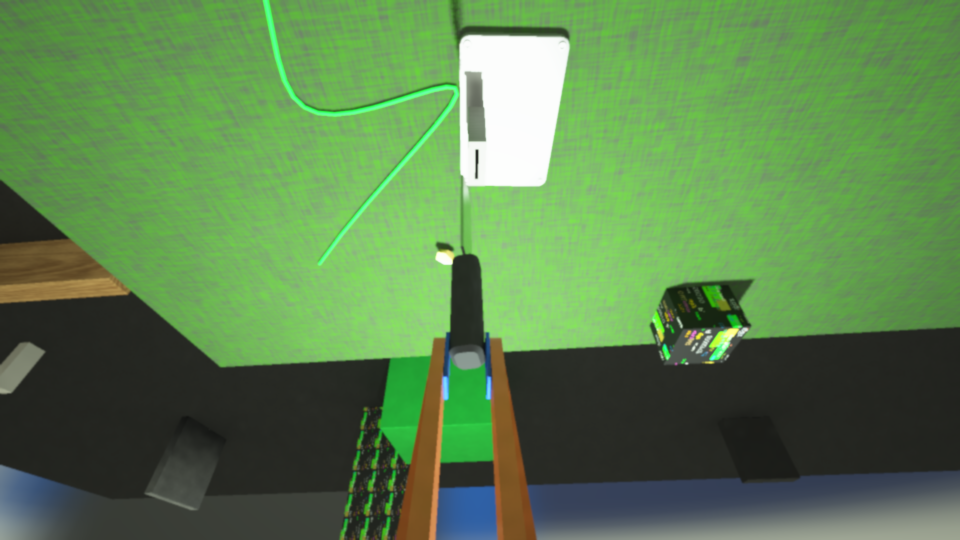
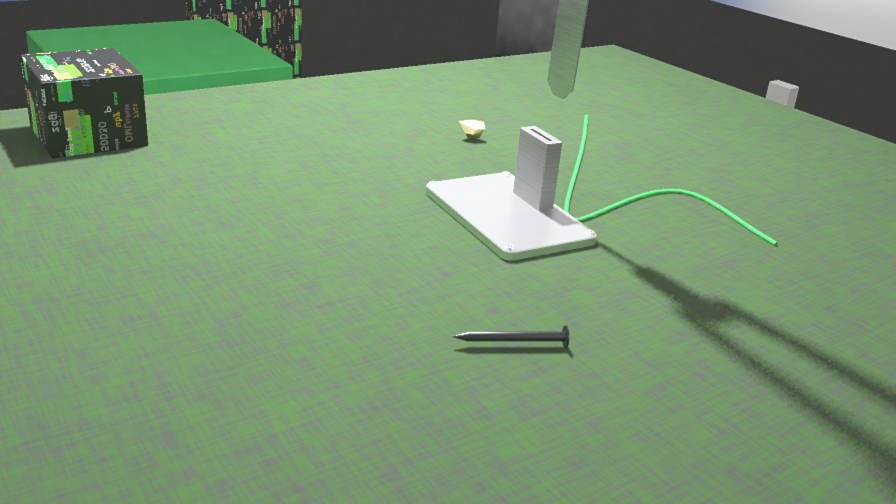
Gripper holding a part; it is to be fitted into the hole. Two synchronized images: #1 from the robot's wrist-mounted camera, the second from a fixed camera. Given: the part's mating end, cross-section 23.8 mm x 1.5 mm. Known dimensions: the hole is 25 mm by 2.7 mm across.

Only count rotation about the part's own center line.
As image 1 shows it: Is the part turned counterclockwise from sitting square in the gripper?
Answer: yes

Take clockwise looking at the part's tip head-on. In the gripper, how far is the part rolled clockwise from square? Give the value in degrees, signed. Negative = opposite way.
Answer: +12
